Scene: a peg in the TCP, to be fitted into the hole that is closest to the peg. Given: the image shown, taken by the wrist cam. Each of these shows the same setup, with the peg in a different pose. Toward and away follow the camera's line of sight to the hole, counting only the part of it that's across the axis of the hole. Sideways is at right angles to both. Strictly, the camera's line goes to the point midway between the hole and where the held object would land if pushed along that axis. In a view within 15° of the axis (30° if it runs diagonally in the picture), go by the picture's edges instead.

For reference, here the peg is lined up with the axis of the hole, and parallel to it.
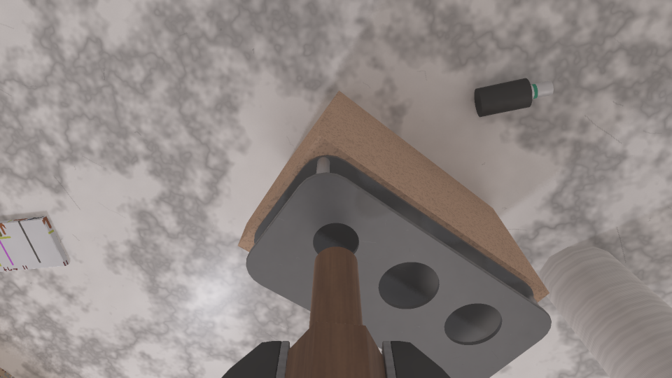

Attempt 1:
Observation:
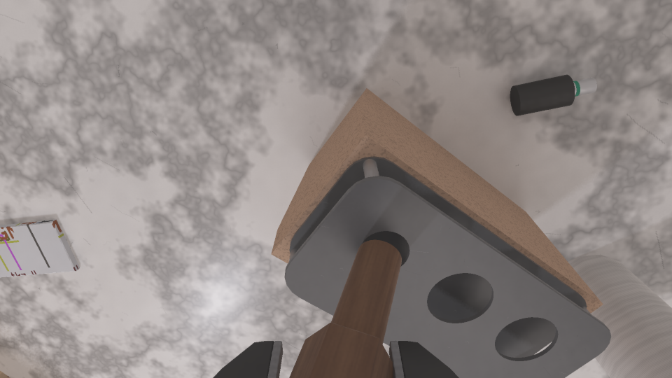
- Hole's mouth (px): (384, 252)
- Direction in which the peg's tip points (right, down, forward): [0.30, -0.55, 0.78]

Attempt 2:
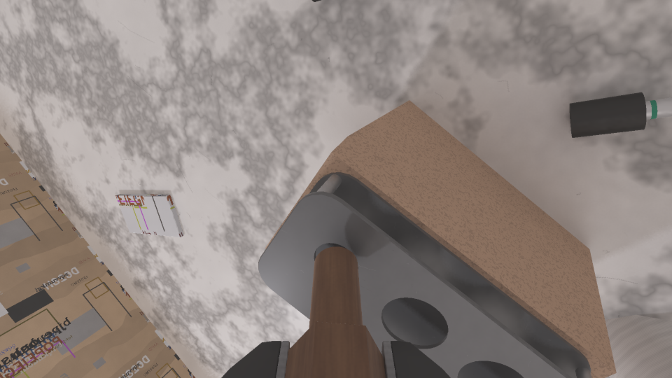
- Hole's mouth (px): (335, 263)
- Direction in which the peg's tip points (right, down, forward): [0.00, -0.45, 0.89]

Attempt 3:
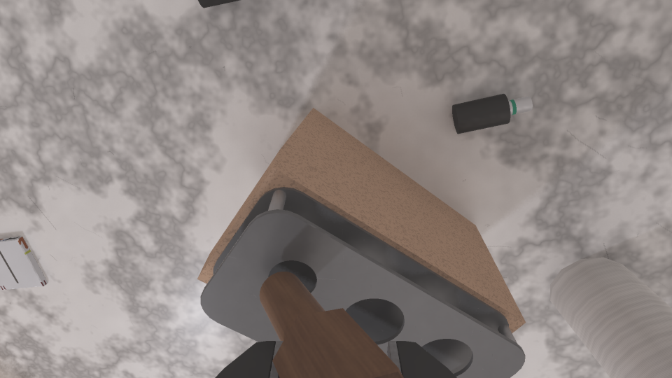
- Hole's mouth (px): (292, 280)
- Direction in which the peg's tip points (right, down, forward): [-0.40, -0.16, 0.90]

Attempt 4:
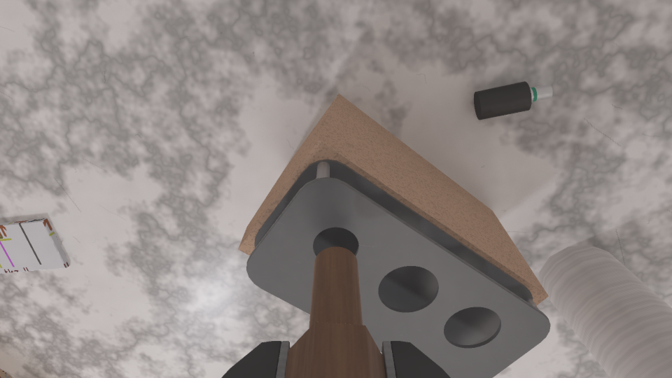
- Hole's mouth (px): (335, 246)
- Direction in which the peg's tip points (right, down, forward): [0.00, -0.45, 0.89]

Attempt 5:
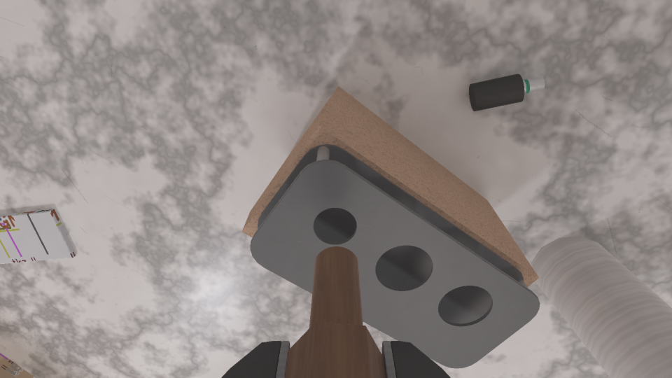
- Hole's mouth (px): (335, 226)
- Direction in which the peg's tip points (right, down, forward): [0.00, -0.45, 0.89]

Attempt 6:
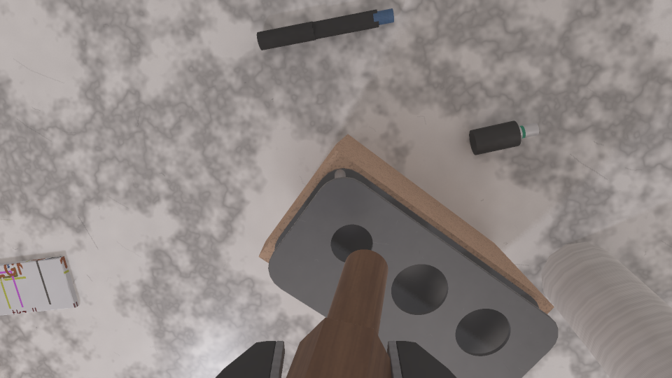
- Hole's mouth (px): (351, 244)
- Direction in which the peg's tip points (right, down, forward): [0.22, -0.42, 0.88]

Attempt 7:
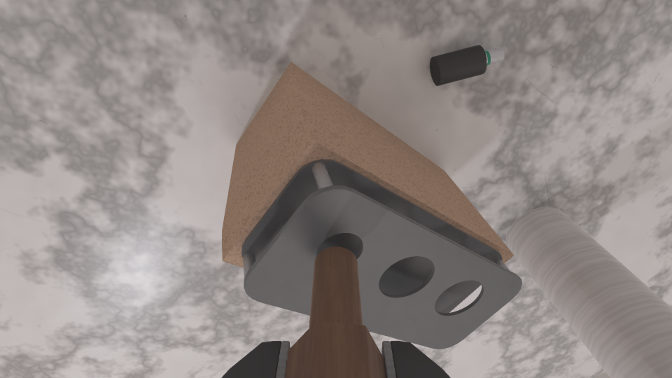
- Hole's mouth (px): (340, 251)
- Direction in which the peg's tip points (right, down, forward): [0.00, -0.45, 0.89]
